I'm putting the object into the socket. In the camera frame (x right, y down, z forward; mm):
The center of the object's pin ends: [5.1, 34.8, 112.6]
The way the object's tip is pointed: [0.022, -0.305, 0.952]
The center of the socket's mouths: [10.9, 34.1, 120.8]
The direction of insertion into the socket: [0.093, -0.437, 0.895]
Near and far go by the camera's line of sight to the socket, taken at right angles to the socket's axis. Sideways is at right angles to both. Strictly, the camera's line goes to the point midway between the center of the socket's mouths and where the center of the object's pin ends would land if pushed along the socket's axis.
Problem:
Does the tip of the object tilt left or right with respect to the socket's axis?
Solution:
left

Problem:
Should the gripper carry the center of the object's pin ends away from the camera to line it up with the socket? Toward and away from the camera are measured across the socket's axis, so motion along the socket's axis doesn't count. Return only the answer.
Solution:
yes

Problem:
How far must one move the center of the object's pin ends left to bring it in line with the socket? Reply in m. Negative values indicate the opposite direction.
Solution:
-0.005

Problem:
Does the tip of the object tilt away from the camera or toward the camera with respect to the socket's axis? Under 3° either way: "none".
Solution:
away
